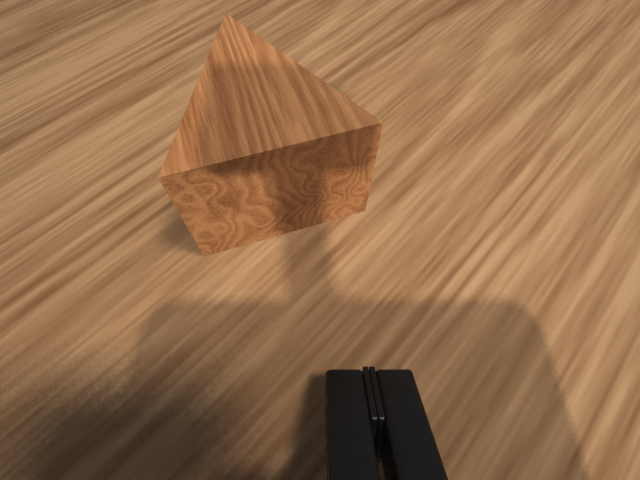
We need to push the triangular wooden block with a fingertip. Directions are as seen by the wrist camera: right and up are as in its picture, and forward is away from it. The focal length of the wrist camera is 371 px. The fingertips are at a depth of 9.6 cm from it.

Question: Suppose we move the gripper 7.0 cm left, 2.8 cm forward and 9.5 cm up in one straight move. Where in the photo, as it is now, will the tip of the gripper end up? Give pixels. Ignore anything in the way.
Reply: [147, 70]

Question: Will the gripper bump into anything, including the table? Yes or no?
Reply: Yes

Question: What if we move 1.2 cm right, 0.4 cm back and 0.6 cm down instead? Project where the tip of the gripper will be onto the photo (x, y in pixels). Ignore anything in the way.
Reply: [418, 417]
